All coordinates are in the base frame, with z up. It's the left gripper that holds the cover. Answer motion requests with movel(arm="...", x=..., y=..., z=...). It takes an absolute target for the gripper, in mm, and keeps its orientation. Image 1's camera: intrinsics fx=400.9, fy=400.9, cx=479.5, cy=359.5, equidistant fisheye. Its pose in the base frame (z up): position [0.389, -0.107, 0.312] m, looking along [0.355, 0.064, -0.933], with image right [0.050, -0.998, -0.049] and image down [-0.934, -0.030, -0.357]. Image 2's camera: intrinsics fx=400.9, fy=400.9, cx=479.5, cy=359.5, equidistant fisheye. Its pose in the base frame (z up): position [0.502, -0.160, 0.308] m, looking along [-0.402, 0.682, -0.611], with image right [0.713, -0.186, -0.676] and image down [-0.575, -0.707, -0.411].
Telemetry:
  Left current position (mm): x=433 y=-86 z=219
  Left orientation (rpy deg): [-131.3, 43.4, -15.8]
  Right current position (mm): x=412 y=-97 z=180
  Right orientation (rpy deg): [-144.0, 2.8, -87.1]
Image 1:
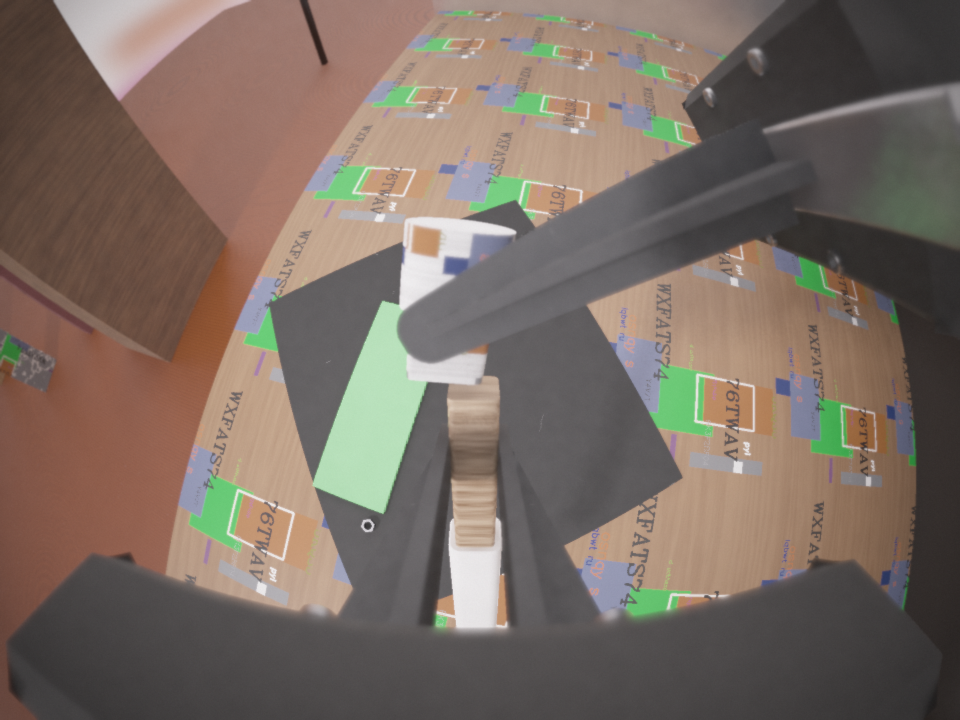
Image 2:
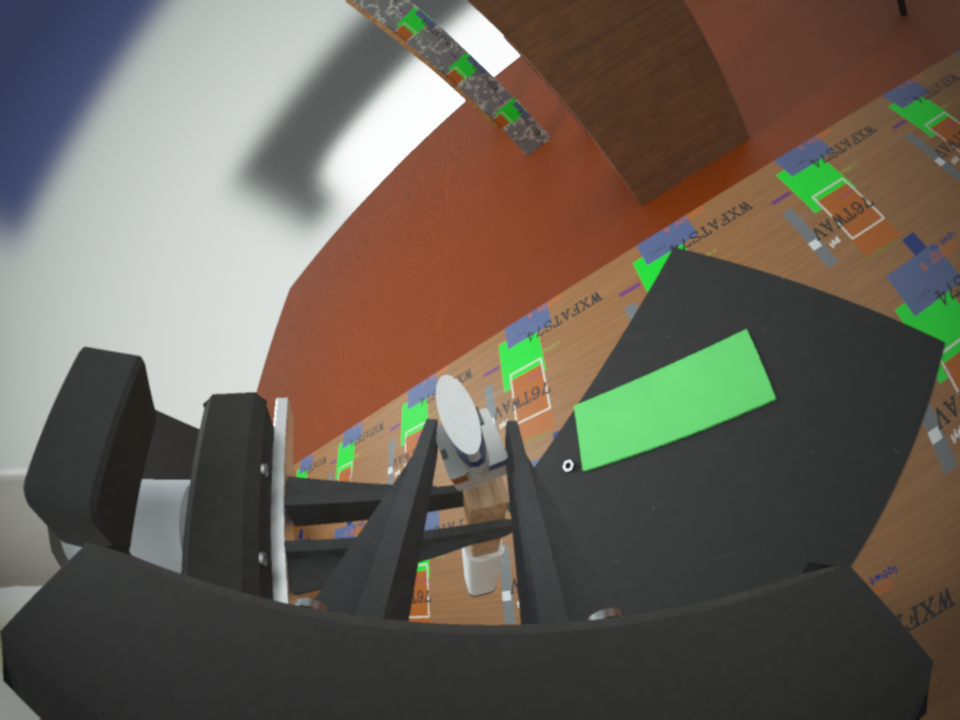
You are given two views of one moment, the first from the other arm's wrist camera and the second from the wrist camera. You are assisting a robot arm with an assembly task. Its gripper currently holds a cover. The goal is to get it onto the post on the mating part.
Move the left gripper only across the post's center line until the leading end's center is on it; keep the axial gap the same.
movel(arm="left", x=435, y=-94, z=217)
